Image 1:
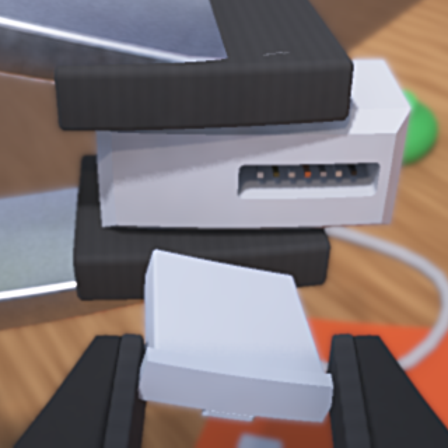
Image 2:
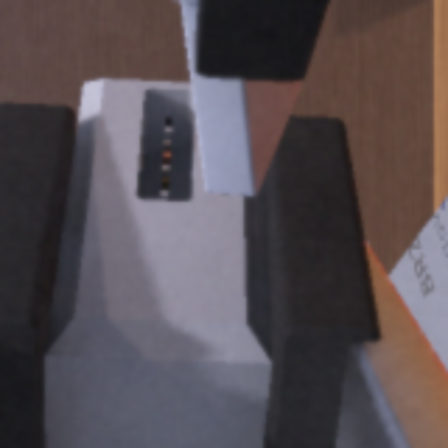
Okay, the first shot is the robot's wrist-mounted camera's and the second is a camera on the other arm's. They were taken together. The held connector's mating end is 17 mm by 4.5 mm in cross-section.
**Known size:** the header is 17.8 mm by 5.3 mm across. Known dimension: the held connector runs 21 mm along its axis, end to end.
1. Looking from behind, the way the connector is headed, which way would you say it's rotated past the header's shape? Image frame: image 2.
Clockwise.
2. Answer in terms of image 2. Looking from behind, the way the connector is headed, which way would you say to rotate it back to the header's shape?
Counterclockwise.
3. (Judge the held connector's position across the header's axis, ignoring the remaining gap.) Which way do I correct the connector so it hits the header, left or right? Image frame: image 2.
left
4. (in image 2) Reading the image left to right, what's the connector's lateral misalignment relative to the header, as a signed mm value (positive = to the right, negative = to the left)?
+8.1 mm
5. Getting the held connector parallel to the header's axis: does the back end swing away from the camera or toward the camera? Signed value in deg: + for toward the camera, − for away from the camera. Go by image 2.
+3
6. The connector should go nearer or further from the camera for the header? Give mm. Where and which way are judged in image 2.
Further, 11.0 mm.
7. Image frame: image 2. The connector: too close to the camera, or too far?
Too close
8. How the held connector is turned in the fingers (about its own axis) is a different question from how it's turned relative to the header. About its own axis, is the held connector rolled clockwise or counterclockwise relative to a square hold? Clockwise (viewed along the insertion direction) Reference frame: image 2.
Clockwise
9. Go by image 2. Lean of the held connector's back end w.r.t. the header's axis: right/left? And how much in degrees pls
9° left
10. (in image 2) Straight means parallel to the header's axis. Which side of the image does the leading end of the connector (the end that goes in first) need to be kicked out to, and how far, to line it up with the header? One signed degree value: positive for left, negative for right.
9°
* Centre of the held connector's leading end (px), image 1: (219, 277)
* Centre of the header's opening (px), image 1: (309, 181)
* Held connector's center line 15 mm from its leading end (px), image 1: (232, 358)
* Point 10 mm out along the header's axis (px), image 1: (321, 231)
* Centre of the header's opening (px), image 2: (167, 142)
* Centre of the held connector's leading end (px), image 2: (255, 138)
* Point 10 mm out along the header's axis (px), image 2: (171, 56)
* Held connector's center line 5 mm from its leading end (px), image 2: (250, 90)
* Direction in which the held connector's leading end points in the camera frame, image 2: [0.09, 0.88, 0.47]
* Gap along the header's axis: 9.3 mm
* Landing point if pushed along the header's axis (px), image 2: (248, 220)
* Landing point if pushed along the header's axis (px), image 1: (217, 229)
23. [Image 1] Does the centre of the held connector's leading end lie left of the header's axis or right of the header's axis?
Left
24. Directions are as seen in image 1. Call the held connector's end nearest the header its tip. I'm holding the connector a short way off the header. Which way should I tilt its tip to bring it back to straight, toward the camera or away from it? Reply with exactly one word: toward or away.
toward
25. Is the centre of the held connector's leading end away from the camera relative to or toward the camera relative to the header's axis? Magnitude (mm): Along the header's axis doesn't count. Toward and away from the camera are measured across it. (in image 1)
5.8 mm away
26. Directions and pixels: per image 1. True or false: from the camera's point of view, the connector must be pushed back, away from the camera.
False
